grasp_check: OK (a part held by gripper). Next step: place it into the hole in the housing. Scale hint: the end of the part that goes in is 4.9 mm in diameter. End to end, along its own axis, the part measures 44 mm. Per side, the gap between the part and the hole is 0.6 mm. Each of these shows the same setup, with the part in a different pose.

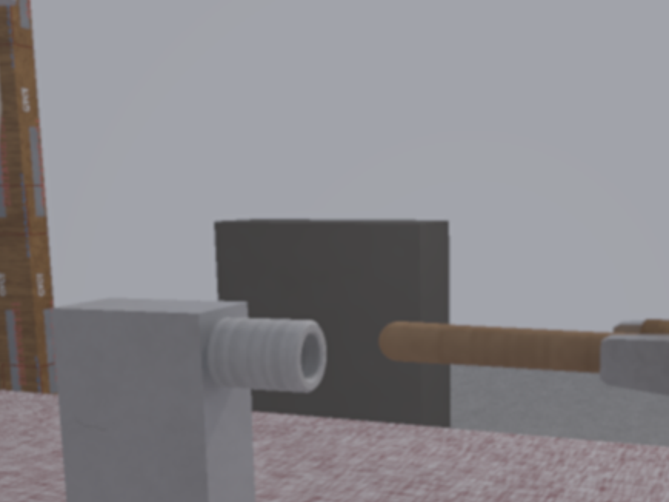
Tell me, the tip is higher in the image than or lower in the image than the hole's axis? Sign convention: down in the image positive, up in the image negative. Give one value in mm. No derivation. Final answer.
-2.5
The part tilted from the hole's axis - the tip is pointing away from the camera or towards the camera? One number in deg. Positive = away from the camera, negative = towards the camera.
-0.2
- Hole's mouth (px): (312,356)
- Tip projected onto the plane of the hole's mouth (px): (306,337)
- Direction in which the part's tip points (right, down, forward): [-0.96, -0.05, 0.26]

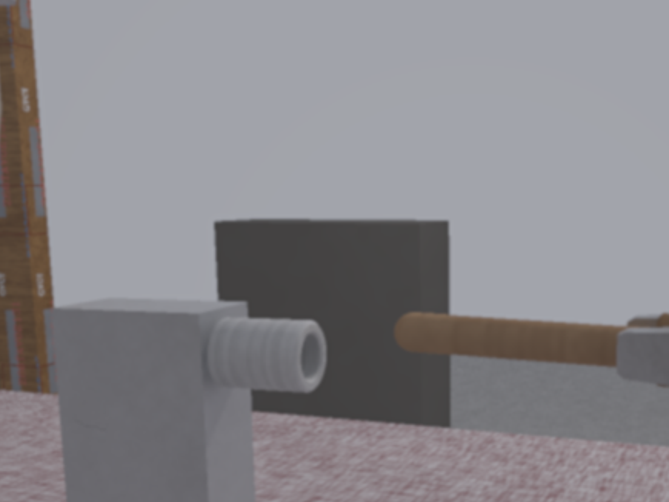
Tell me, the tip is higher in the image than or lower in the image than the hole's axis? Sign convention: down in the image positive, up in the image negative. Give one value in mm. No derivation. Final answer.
-3.8
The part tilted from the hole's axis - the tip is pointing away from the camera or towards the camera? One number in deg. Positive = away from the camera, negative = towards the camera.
1.1
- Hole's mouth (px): (312,356)
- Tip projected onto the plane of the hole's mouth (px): (308,327)
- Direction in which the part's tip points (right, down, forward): [-0.96, -0.07, 0.28]

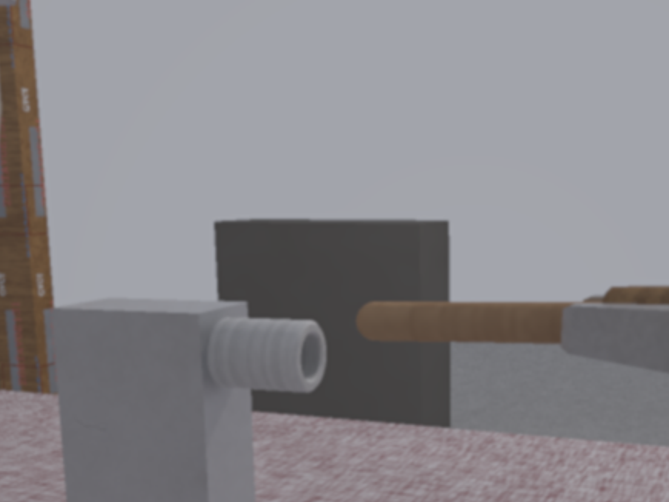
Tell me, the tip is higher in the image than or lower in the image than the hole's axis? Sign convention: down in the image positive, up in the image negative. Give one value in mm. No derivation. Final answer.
-4.9
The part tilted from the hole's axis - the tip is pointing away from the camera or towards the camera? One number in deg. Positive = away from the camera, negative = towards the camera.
7.0
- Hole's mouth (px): (312,356)
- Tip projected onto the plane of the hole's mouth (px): (309,319)
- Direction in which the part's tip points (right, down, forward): [-0.93, -0.02, 0.38]

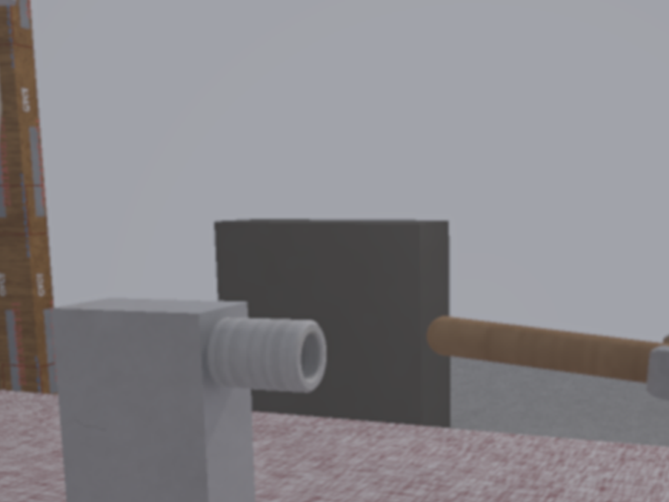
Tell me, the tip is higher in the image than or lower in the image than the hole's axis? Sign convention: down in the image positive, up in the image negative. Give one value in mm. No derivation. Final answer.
-3.6
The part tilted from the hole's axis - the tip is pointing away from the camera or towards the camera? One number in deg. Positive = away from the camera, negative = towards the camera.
3.0
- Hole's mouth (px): (312,356)
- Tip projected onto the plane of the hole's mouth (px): (311,328)
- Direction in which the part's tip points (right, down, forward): [-0.94, -0.12, 0.31]

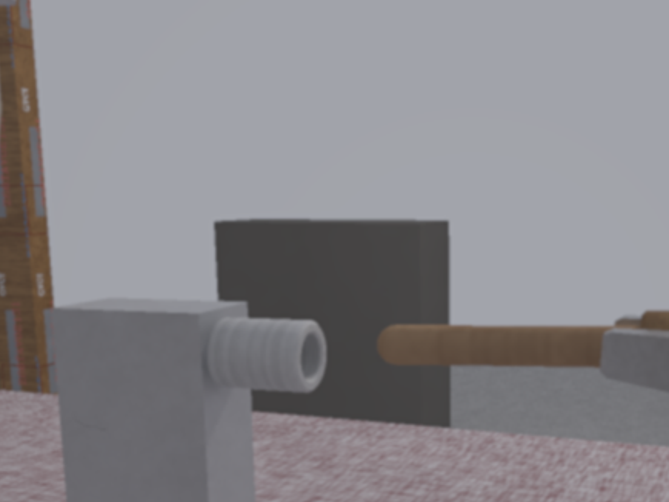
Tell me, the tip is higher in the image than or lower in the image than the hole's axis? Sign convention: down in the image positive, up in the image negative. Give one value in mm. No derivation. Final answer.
-1.9
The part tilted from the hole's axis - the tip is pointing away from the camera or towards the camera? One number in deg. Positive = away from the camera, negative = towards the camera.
-1.6
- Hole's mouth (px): (312,356)
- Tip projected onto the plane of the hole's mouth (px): (303,341)
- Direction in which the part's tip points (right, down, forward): [-0.97, -0.01, 0.24]

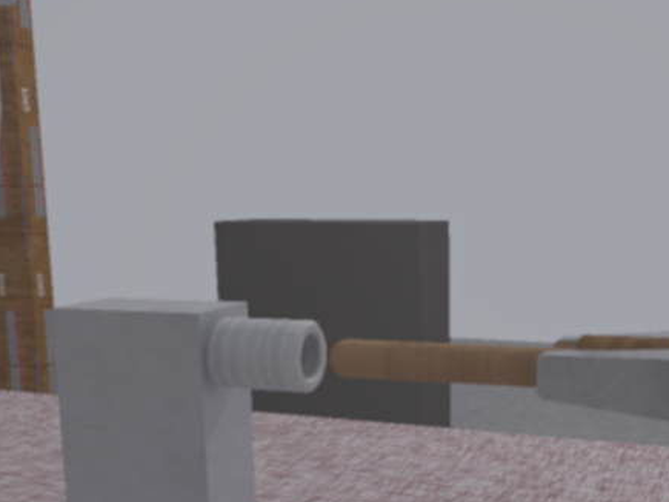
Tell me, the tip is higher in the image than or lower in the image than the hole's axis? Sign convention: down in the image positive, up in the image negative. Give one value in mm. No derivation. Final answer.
0.0
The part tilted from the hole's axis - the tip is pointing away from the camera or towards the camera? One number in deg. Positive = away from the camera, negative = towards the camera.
0.0
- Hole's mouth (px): (312,356)
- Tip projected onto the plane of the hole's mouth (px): (312,356)
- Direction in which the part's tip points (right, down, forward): [-0.96, -0.04, 0.26]
